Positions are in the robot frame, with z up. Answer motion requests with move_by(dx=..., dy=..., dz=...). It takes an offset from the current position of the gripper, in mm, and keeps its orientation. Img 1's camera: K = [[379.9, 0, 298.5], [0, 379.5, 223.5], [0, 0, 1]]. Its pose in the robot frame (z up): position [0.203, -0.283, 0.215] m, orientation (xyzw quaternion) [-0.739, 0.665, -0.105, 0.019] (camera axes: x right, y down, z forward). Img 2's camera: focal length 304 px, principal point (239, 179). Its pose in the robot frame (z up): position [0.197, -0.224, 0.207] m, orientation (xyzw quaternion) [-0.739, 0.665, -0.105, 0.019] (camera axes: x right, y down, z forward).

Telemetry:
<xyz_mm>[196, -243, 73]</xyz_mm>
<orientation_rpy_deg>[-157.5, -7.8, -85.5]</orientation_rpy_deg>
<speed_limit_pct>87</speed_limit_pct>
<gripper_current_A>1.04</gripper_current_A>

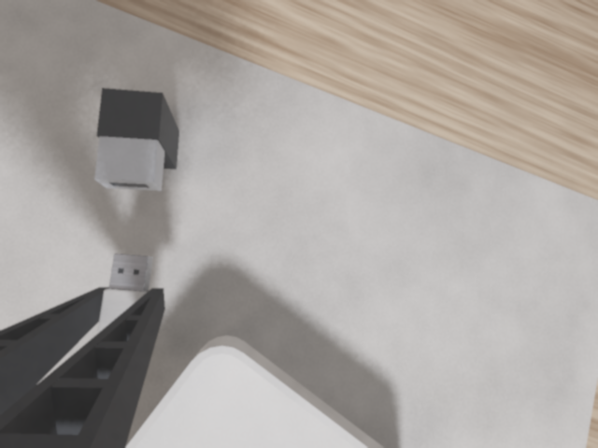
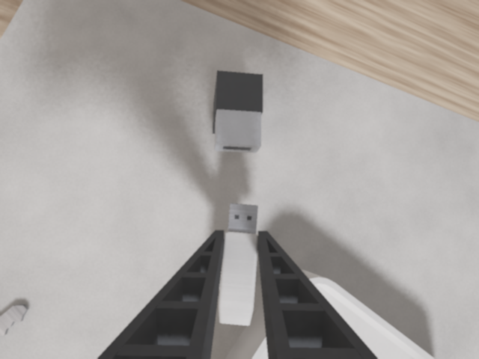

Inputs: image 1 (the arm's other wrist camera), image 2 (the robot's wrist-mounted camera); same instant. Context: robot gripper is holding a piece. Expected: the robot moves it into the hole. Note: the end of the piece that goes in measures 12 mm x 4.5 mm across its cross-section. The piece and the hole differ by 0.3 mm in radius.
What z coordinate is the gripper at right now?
73 mm
